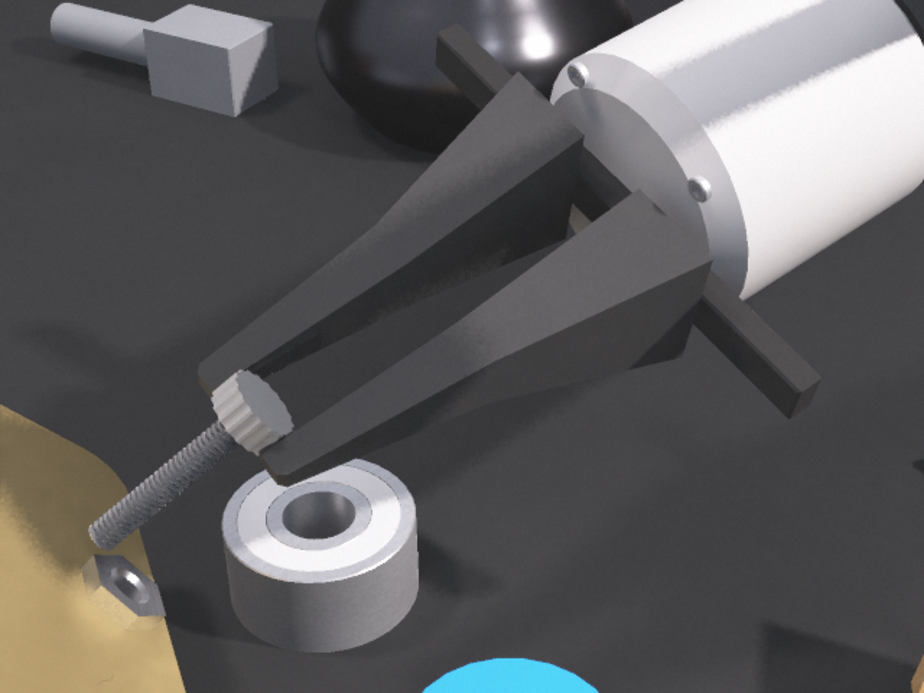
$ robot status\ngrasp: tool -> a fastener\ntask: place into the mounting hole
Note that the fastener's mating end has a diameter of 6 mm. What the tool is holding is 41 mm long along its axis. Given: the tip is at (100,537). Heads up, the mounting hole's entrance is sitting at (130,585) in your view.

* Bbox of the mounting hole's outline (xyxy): [115, 571, 144, 598]
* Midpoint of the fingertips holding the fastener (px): (236,428)
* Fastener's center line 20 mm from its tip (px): (179,472)
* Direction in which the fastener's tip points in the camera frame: [-0.76, 0.61, 0.24]
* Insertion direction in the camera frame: [-0.67, 0.72, 0.18]
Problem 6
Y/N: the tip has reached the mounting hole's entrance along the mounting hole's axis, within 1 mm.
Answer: Yes
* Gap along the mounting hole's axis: 0.7 mm
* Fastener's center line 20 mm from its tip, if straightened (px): (171,459)
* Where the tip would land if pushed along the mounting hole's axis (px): (97,540)
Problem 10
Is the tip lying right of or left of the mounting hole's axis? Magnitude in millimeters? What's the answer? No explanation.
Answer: 9.6 mm left
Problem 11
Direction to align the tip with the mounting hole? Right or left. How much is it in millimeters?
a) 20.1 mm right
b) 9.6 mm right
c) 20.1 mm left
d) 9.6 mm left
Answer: b
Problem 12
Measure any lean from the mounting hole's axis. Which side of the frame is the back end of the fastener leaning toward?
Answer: Right
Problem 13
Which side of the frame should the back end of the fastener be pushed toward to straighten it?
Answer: Left
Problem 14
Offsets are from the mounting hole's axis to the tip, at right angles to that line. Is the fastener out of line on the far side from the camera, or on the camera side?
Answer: On the far side from the camera, 4.8 mm.
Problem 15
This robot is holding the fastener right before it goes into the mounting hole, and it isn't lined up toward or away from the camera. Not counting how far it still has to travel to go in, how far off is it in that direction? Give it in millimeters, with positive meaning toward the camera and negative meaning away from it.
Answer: -4.8 mm
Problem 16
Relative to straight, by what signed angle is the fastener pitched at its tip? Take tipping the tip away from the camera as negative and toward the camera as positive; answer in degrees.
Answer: -4°
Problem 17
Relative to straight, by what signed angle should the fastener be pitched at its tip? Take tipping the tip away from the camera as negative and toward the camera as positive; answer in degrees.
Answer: +4°
